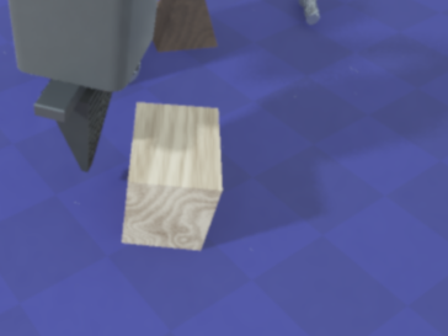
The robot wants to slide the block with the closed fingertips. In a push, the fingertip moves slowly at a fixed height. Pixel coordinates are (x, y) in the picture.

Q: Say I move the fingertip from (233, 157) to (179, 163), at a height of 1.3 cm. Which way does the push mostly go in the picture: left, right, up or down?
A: left

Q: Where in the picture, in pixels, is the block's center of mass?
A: (168, 176)

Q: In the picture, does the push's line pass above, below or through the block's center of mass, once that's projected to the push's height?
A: Above it

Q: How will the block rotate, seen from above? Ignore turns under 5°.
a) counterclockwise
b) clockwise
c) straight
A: a
